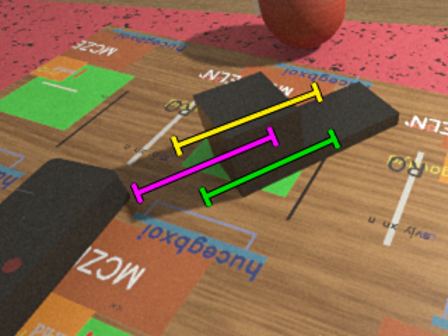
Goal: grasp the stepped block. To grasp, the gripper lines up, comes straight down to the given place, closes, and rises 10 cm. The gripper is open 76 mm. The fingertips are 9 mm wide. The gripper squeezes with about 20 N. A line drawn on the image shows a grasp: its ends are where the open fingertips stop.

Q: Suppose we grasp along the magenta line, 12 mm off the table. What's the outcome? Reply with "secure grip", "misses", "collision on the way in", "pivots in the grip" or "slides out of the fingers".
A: collision on the way in
